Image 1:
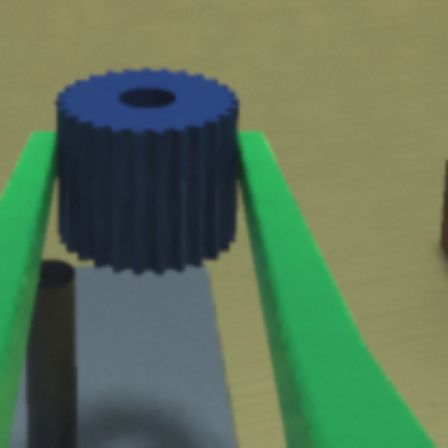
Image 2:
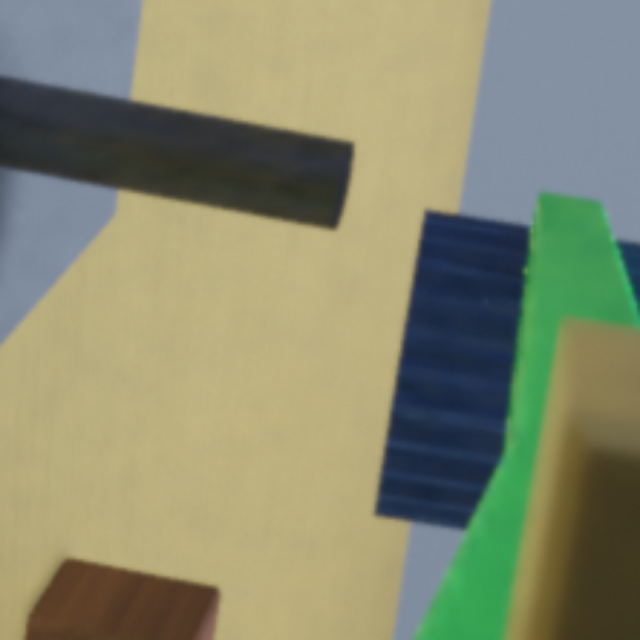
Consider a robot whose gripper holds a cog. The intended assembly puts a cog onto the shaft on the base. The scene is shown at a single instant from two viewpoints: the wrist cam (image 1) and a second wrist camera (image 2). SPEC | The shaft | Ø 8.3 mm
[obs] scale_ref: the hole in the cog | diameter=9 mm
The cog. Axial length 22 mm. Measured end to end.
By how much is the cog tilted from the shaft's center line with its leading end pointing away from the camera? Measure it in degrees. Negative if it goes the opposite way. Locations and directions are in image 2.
-4

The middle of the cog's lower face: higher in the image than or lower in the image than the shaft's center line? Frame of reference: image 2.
Lower

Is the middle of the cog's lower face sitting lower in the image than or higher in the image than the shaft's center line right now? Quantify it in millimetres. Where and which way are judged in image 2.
14.4 mm lower

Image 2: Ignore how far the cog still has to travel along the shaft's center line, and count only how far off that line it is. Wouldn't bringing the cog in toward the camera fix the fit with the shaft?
Yes

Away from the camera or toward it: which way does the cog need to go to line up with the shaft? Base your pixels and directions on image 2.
toward
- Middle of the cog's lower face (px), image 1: (147, 230)
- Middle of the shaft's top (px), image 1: (49, 273)
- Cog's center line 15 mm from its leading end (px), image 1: (147, 139)
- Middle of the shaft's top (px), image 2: (344, 186)
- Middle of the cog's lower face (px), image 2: (399, 359)
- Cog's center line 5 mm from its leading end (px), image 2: (453, 367)
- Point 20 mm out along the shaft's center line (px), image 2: (559, 227)
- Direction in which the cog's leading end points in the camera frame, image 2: [-0.99, -0.16, -0.03]
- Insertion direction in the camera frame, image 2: [-0.98, -0.18, 0.04]
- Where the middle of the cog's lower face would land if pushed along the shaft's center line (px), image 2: (319, 343)
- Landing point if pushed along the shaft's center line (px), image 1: (147, 273)
